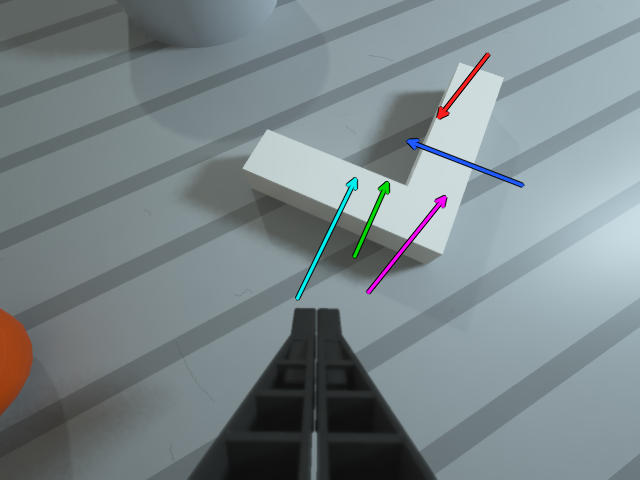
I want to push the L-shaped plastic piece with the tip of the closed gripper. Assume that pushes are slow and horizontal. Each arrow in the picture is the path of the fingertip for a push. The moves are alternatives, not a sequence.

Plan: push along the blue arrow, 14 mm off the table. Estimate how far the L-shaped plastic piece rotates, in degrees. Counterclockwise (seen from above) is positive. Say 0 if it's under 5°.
20

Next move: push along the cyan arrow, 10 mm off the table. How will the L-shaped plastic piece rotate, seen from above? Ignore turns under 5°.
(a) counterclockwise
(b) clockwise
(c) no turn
b
